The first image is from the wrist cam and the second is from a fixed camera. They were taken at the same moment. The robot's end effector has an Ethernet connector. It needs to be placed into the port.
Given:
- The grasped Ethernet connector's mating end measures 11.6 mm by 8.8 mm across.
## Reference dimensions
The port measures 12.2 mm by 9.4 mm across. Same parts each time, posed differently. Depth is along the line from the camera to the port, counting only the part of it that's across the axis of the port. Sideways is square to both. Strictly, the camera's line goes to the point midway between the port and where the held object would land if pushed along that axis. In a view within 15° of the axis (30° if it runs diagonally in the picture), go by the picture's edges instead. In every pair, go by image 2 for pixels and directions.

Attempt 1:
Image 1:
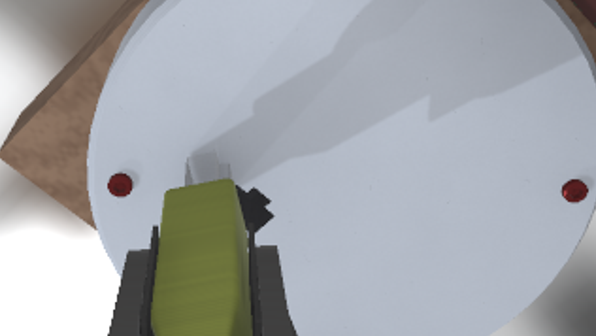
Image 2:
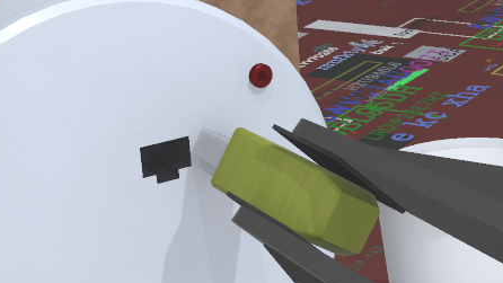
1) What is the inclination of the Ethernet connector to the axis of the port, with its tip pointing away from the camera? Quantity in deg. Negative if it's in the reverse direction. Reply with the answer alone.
0
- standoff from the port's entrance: 1 mm

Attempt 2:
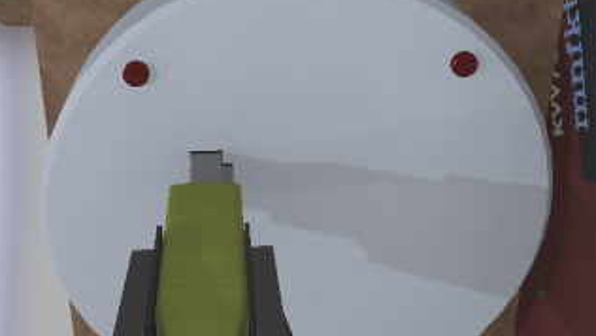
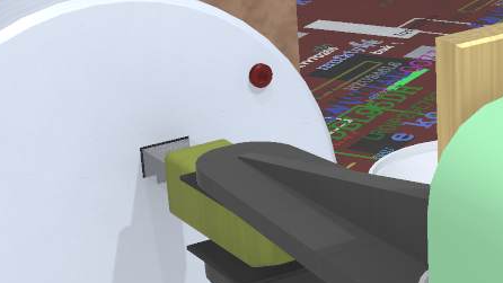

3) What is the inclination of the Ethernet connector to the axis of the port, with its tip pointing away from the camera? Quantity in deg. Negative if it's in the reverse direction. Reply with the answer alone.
0
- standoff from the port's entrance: 0 mm

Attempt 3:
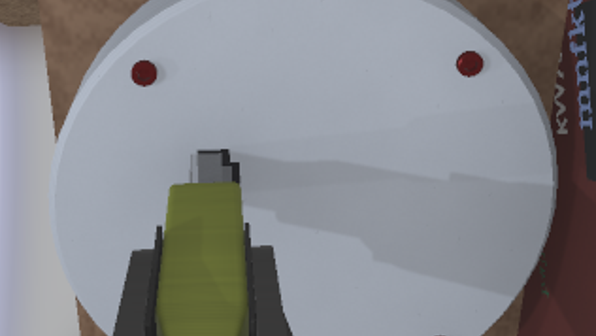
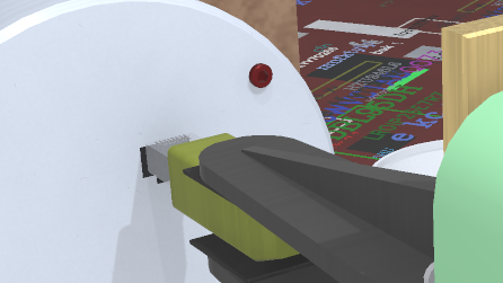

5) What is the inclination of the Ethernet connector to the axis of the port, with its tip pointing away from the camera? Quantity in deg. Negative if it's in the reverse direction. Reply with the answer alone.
0
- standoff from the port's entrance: 2 mm
